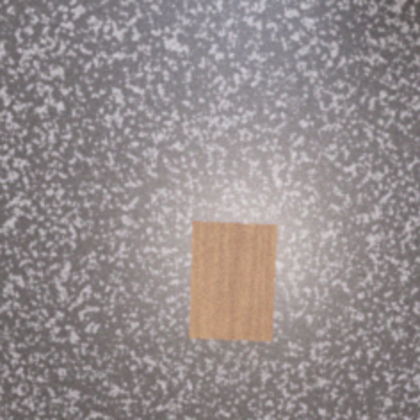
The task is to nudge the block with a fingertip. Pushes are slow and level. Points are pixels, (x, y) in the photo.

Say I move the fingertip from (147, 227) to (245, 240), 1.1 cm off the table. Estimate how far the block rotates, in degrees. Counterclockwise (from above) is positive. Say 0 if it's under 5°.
-45
